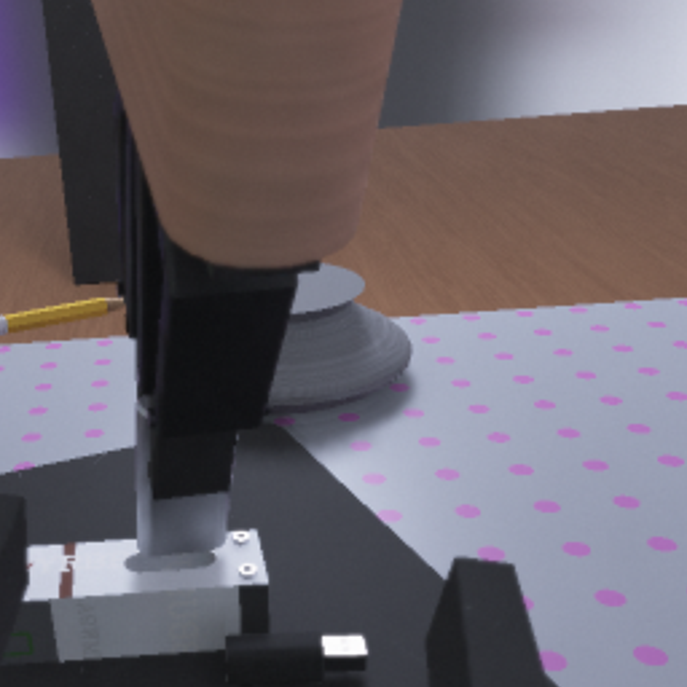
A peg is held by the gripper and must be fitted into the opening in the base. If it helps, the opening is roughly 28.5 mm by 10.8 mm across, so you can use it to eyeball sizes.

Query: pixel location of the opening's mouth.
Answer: [169, 560]

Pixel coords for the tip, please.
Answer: [181, 542]

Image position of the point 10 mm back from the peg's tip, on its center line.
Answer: [182, 521]

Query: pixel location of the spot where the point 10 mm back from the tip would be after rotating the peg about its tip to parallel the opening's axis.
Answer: [179, 514]

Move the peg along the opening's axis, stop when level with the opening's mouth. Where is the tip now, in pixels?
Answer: [181, 553]

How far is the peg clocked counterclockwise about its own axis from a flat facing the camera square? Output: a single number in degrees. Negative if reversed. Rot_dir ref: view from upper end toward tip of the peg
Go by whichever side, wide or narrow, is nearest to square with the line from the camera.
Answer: +13

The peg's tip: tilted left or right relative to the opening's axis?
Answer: left

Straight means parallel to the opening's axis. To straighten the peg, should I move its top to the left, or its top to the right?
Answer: Top to the left

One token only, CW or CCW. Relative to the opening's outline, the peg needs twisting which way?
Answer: CW

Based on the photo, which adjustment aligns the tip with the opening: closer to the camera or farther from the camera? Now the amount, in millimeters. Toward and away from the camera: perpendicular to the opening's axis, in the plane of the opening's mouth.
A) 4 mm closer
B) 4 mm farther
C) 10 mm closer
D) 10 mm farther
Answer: A

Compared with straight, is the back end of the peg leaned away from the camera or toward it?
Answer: Toward the camera

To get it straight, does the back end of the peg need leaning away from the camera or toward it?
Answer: Away from the camera

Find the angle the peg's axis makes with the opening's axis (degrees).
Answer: 18
